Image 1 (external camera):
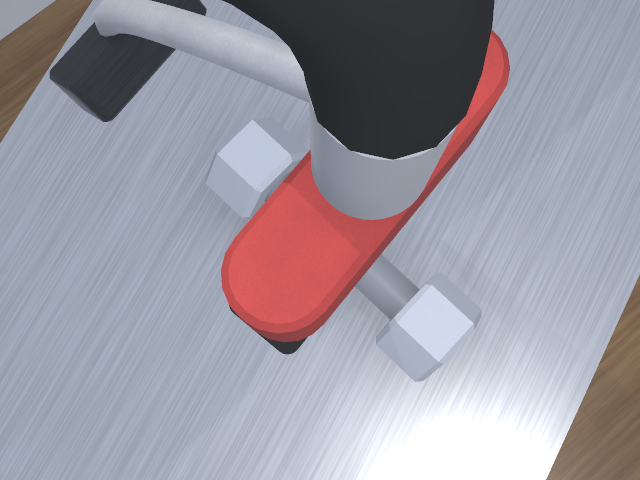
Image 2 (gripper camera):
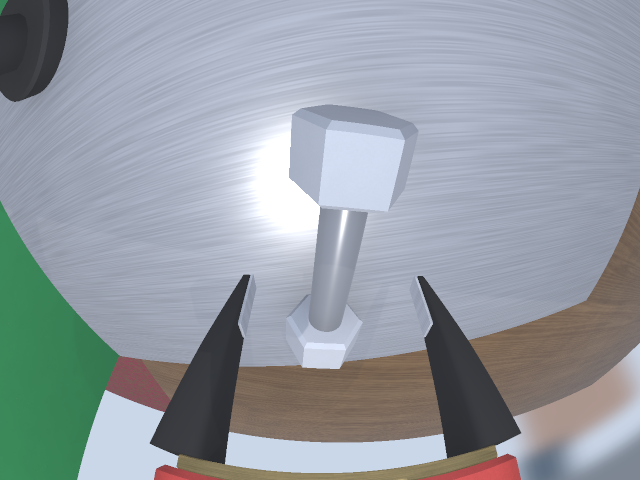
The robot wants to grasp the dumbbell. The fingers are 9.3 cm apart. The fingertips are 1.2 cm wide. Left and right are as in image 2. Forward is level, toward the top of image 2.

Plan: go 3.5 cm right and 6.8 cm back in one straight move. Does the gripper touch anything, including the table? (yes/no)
yes
